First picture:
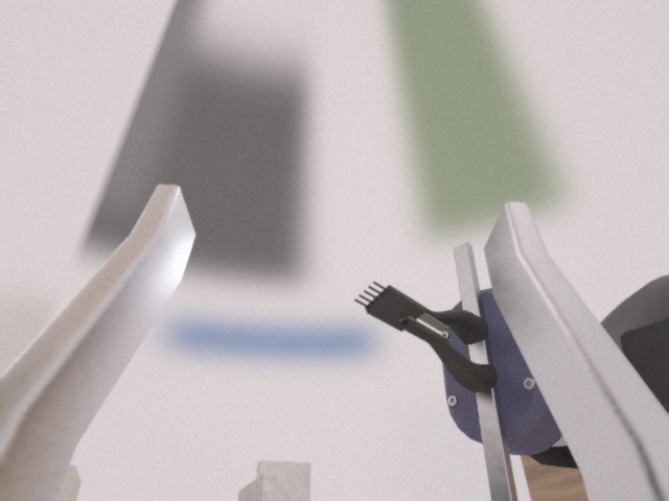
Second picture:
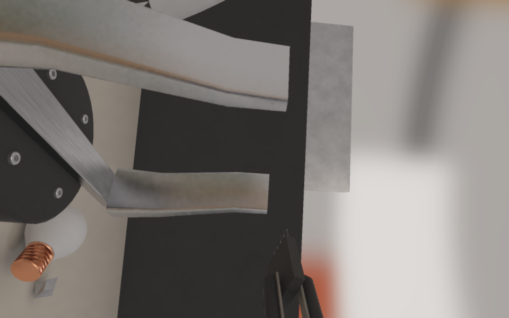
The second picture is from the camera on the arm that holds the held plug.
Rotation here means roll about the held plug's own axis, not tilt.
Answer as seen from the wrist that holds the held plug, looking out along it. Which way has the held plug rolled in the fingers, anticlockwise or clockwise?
clockwise
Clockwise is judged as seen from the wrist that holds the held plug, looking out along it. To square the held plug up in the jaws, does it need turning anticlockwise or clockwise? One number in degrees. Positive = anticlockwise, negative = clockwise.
22
